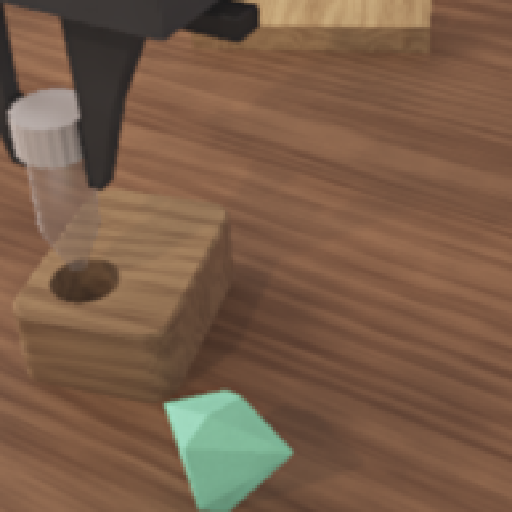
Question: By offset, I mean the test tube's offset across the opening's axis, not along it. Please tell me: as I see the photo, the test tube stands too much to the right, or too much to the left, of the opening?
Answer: Too much to the left
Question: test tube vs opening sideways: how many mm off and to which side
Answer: 1 mm, left
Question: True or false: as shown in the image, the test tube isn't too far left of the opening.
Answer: False
